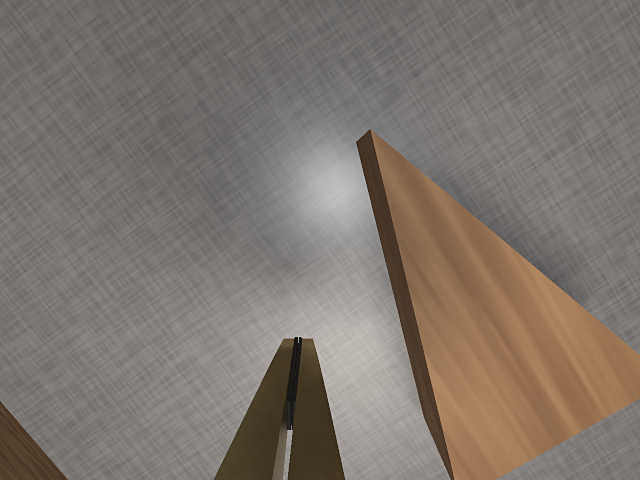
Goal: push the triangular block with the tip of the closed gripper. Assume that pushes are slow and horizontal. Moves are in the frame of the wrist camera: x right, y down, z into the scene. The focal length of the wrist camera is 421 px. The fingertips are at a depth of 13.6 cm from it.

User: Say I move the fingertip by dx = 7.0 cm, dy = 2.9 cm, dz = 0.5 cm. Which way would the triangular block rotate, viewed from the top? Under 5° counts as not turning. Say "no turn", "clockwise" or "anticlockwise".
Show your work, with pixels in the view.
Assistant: The push goes from (298, 348) to (511, 432).
In the view, it goes mostly right.
The center of mass is at (475, 319). Projected to the push's height, it's at (486, 329).
The push's line passes below the center of mass.
Pushing right, below the center of mass, turns it counterclockwise.
Answer: anticlockwise

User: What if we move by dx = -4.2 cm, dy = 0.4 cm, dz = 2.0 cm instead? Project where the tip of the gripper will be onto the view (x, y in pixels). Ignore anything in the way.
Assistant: (187, 344)
